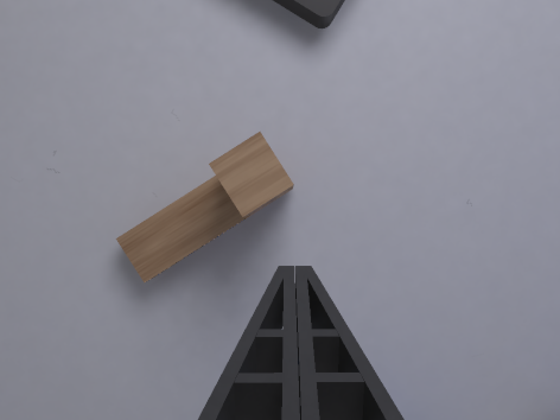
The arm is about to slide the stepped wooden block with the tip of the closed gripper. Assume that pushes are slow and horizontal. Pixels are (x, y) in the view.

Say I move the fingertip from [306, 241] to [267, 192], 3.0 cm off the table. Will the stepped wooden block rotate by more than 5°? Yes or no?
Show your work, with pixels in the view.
In the view, it goes mostly up.
The center of mass is at [227, 198].
The push's line passes right of the center of mass.
Pushing up, right of the center of mass, turns it counterclockwise.
Answer: Yes
